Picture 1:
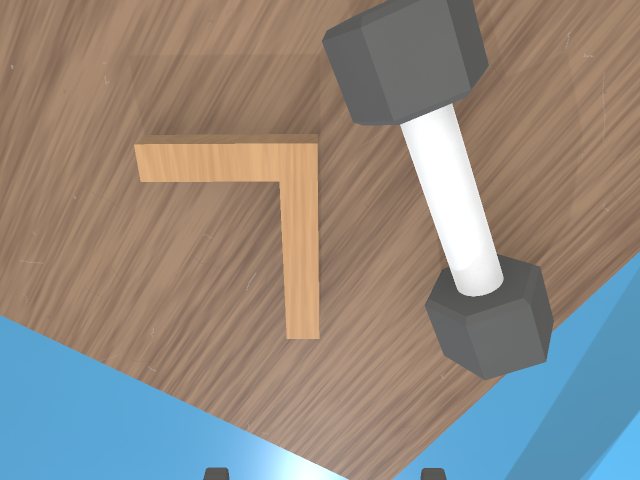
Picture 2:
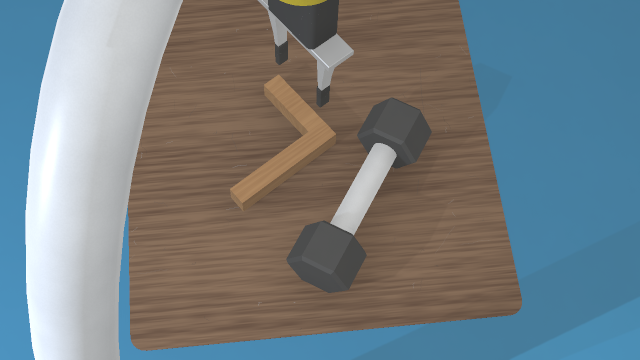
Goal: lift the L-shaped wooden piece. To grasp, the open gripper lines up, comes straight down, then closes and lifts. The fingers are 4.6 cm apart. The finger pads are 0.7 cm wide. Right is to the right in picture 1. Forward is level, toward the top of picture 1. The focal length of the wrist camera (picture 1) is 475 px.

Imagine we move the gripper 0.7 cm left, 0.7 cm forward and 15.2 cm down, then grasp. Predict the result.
It's held firmly, and lifts cleanly.

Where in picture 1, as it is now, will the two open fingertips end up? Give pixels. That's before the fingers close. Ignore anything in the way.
(268, 215) and (355, 214)

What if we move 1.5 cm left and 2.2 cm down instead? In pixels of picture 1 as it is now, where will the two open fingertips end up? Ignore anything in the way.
(192, 411) and (354, 412)
